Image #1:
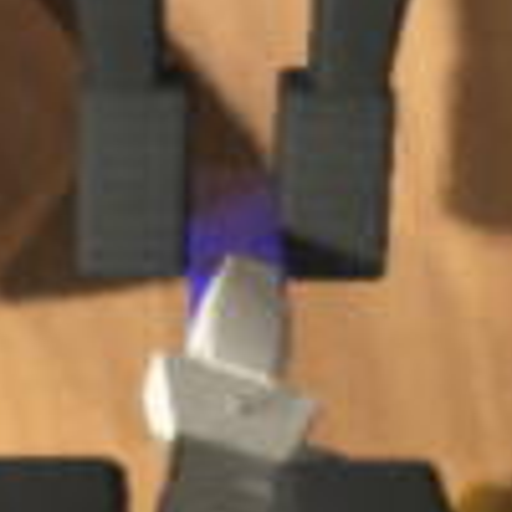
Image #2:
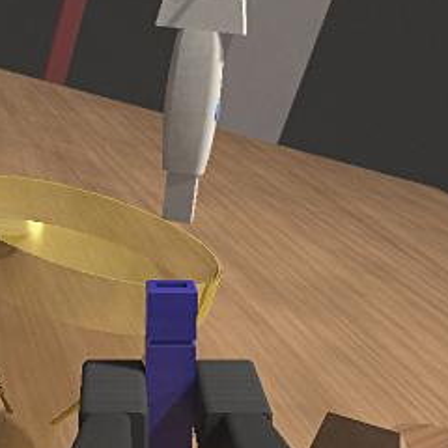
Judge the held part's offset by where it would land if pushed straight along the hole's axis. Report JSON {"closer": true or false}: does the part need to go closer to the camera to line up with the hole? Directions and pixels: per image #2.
{"closer": false}
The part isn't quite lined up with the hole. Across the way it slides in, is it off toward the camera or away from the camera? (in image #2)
toward
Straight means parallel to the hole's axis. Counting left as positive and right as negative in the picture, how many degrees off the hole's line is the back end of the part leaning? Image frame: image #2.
-5°
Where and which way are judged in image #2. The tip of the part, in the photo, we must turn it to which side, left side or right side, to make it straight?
right
